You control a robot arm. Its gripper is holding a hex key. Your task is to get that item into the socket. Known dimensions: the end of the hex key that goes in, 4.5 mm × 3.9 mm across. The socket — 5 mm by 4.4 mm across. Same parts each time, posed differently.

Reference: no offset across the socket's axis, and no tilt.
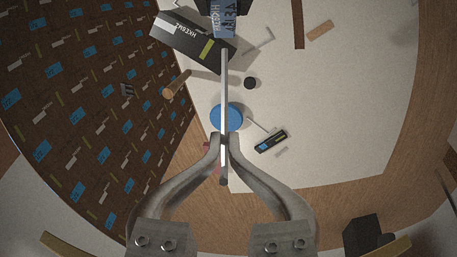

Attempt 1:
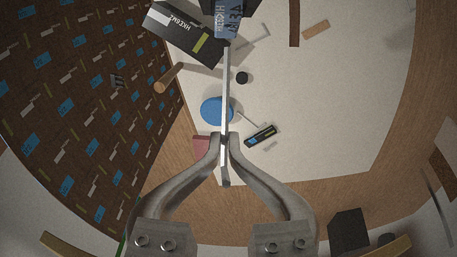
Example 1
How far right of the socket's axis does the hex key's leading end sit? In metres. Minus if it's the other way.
0.0000
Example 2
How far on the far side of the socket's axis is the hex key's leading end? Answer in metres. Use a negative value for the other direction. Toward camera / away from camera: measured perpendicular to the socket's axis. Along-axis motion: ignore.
0.0000
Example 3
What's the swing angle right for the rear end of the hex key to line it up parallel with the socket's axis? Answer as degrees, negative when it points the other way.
0
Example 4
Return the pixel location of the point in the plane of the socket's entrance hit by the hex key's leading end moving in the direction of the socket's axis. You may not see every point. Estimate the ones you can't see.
(228, 26)
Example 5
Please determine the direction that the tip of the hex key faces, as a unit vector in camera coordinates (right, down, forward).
[0.03, -1.00, -0.08]

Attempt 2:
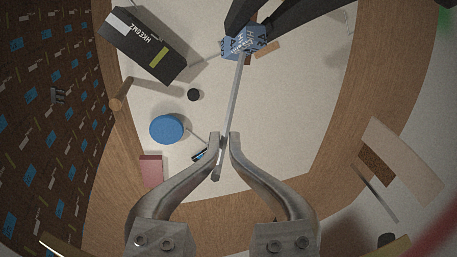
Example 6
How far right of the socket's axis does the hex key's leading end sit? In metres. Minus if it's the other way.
-0.0028
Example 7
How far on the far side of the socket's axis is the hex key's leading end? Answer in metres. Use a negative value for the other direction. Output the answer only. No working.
-0.0033
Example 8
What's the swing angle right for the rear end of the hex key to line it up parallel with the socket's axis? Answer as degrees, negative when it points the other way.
+13
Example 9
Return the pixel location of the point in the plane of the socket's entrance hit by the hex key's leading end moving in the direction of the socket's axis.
(242, 48)
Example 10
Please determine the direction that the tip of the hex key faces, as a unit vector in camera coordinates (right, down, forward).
[0.21, -0.98, 0.04]

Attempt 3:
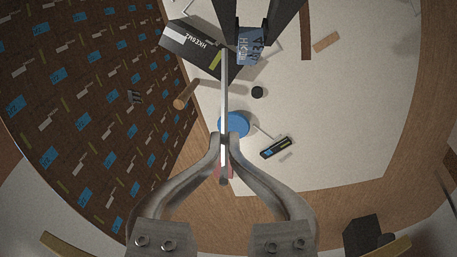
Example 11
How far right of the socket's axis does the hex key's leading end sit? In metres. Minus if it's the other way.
-0.0162
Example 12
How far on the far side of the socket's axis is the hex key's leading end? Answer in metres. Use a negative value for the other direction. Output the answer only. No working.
-0.0122
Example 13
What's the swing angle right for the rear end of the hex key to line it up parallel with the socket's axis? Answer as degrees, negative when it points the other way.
0
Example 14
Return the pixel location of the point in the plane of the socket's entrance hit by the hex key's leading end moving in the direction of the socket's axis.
(224, 48)
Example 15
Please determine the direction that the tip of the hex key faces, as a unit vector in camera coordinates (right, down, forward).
[0.00, -1.00, -0.03]

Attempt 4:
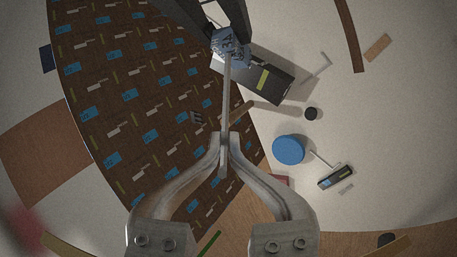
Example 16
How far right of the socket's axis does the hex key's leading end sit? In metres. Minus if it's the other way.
-0.0012
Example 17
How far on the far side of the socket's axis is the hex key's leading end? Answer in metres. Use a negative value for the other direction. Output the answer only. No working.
-0.0028
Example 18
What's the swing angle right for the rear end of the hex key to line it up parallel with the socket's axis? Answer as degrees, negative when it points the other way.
-2
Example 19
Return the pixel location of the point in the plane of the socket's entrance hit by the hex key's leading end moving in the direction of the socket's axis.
(228, 53)
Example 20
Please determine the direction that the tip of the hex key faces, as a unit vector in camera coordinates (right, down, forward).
[0.04, -0.99, 0.12]

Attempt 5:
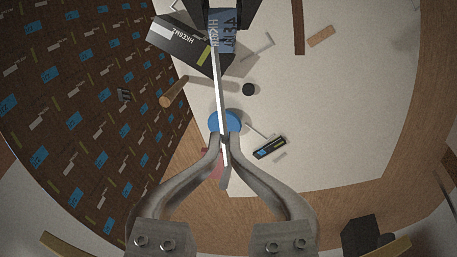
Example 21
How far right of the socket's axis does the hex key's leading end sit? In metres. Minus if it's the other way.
-0.0055
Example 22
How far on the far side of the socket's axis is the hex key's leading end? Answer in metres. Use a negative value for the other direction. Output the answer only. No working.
+0.0004
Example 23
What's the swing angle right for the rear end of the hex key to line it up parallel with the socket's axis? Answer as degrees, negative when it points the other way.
-7
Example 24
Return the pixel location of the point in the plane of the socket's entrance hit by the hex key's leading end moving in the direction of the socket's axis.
(214, 40)
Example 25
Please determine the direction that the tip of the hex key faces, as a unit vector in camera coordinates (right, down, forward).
[-0.11, -0.98, -0.14]

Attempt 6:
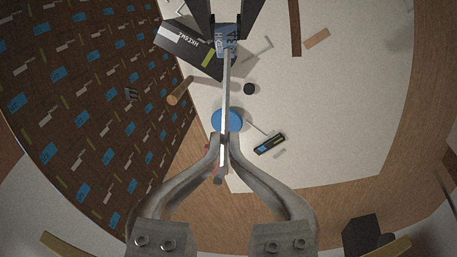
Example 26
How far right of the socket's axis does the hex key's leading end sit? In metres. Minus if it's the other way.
+0.0007
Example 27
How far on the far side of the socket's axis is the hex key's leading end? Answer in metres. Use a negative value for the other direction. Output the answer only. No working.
-0.0207
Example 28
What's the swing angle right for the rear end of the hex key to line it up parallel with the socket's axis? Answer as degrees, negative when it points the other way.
+2
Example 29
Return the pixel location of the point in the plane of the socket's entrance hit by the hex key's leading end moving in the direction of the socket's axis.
(227, 35)
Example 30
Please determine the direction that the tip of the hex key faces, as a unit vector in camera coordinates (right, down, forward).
[0.04, -1.00, -0.02]

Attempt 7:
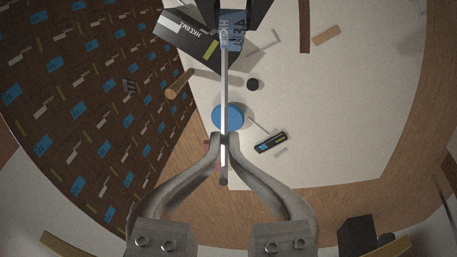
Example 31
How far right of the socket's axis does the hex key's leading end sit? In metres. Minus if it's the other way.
-0.0047
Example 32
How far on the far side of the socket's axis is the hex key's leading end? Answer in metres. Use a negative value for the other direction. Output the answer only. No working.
0.0000
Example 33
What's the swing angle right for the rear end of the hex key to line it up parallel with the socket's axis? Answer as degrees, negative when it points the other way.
-2
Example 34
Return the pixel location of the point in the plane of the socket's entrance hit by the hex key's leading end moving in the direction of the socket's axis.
(225, 39)
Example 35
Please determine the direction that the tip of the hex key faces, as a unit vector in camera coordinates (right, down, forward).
[0.00, -1.00, -0.03]
